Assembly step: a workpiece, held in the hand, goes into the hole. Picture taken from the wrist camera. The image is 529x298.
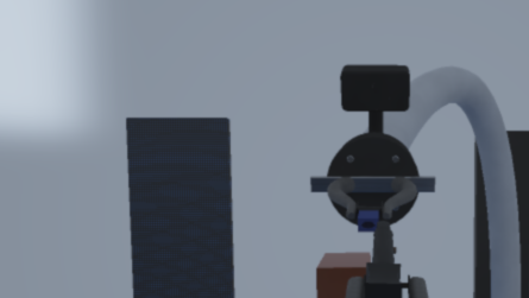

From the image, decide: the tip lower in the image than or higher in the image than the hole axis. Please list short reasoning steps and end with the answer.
Tip at (383, 223), hole at (368, 225)
Gap along the axis ≈ 32.8 mm
Pushed straight in, it lands at (383, 208)
Its miss has a component of 17.0 px up in the image
Scale that way ≈ 1.84 px/mm
Offset = 17.0 / 1.84 = 9.2 mm
Final answer: Higher
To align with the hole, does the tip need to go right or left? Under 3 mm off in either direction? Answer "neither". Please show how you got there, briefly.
Tip at (383, 223), hole at (368, 225)
Gap along the axis ≈ 32.8 mm
Pushed straight in, it lands at (383, 208)
Its miss has a component of 15.5 px right
Scale that way ≈ 1.9 px/mm
Offset = 15.5 / 1.9 = 8.2 mm
Final answer: Left
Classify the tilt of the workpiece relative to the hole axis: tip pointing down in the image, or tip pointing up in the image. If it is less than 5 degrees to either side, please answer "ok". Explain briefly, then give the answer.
Tip at (383, 223)
50 mm back along its center line: (383, 264)
If it were straight, that would be at (383, 257)
The difference has a component of 6.6 px down in the image
At about 2.61 px/mm, that's 6.6 / 2.61 = 2.5 mm
Its tail end leans asin(2.5 / 50) = 3° that way, so its tip points up in the image
Final answer: ok
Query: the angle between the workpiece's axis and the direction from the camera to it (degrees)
17 degrees
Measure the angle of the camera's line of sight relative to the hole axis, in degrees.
15 degrees
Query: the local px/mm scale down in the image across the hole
1.8
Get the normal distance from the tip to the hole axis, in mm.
12.4 mm
